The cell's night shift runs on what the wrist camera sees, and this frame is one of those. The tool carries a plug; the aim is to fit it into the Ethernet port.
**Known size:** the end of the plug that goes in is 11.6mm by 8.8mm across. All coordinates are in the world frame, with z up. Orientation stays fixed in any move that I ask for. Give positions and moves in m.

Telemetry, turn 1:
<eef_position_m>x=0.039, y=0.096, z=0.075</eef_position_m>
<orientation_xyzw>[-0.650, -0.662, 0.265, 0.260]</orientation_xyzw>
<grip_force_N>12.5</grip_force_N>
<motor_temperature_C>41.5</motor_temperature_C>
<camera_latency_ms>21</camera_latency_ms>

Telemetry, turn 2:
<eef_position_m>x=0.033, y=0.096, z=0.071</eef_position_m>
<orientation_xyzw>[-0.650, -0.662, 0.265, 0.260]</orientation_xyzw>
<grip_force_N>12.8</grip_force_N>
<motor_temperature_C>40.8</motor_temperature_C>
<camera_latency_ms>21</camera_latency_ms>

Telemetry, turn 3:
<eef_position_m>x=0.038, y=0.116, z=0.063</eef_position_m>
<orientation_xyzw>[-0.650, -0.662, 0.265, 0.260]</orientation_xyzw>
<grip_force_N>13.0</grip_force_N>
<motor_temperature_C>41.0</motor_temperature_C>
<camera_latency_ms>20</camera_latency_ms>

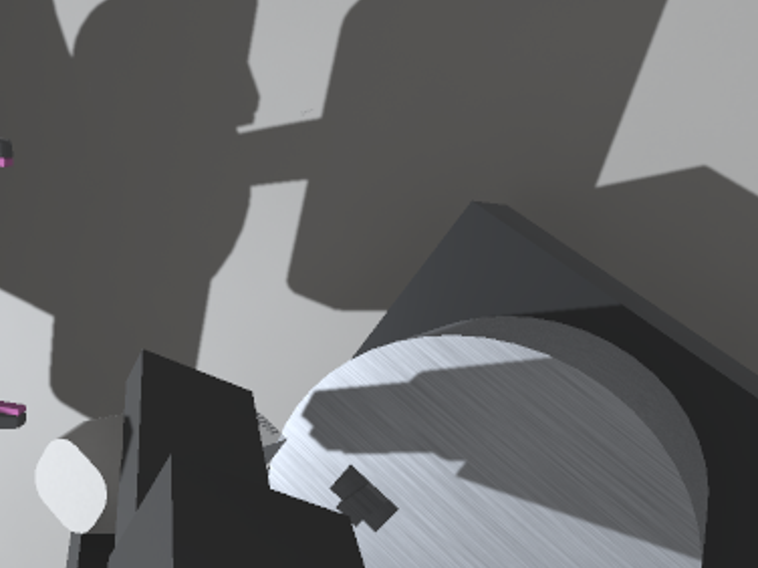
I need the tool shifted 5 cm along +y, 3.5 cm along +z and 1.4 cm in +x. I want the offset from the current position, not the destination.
x=0.014, y=0.050, z=0.035
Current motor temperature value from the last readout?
41.0 C
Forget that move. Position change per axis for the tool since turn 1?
x=-0.001, y=0.020, z=-0.012
